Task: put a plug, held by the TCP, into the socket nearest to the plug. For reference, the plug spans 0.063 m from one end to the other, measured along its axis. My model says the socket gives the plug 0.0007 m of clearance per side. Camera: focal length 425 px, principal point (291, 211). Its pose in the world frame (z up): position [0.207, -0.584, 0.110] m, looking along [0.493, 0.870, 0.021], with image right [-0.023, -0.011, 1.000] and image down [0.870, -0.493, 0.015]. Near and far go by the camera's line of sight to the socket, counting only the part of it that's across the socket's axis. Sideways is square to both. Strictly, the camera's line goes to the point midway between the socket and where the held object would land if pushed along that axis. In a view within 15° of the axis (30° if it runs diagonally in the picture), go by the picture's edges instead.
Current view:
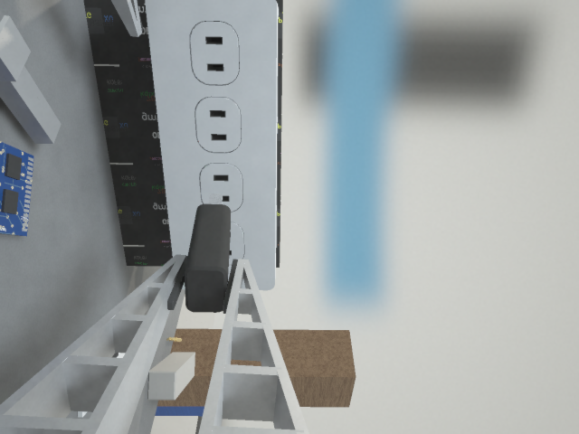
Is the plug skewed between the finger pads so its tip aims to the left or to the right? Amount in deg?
5° left
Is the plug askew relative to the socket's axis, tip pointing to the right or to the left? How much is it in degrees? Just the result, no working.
7° left
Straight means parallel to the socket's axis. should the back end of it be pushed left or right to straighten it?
left
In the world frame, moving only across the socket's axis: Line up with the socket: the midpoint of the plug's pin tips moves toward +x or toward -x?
+x
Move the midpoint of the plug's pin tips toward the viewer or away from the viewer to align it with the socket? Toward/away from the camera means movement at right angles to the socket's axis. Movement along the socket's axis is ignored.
away
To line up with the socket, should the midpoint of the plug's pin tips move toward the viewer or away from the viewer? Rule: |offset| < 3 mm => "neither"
away
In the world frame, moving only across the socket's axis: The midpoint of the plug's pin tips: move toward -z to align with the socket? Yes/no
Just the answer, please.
yes
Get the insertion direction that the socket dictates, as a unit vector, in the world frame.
[0.09, 1.00, 0.00]
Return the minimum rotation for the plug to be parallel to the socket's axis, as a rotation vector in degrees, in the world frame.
[5, 0, -7]
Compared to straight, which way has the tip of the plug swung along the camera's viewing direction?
Toward the camera
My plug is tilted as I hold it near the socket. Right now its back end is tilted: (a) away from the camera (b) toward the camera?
a
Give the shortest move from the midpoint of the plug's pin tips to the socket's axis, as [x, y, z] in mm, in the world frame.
[3.9, -0.3, -2.1]
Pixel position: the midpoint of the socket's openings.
(221, 188)
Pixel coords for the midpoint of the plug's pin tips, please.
(216, 205)
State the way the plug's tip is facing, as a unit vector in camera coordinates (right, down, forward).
[-0.09, -0.52, 0.85]
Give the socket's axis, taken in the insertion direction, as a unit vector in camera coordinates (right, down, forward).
[-0.01, -0.41, 0.91]
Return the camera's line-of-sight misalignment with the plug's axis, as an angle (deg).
31
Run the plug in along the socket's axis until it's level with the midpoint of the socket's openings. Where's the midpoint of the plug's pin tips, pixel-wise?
(224, 182)
